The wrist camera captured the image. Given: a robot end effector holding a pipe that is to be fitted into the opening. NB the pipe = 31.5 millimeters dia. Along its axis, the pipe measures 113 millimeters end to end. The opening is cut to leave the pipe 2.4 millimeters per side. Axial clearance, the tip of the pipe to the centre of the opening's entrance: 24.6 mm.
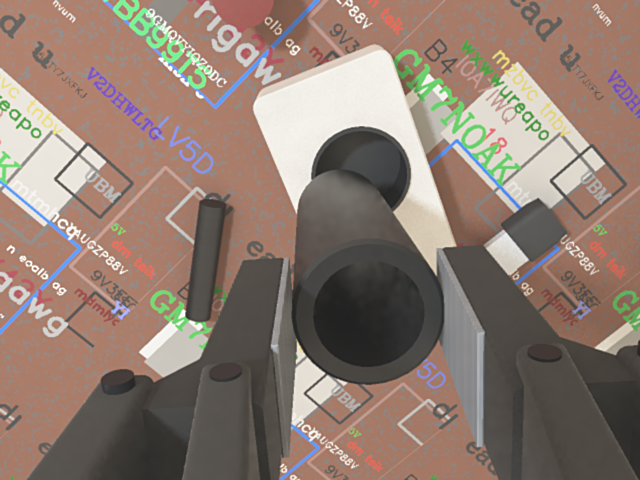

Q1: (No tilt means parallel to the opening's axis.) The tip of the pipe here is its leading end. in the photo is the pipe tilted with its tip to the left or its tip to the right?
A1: left
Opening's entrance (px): (361, 176)
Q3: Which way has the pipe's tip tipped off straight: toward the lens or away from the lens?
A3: Away from the lens, by 7°.
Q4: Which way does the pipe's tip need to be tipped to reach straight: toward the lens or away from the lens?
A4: Toward the lens, by 7°.
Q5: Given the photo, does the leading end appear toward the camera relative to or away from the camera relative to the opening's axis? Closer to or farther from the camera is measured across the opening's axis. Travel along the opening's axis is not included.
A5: Away
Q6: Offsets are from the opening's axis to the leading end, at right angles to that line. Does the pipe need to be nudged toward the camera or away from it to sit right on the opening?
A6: Toward it
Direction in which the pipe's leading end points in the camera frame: [-0.02, -0.22, 0.97]
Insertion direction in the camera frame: [-0.01, -0.35, 0.94]
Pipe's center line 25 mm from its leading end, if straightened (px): (343, 236)
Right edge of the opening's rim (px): (406, 167)
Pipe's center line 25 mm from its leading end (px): (344, 226)
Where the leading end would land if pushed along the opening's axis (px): (337, 193)
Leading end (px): (340, 212)
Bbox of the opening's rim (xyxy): [315, 130, 407, 220]
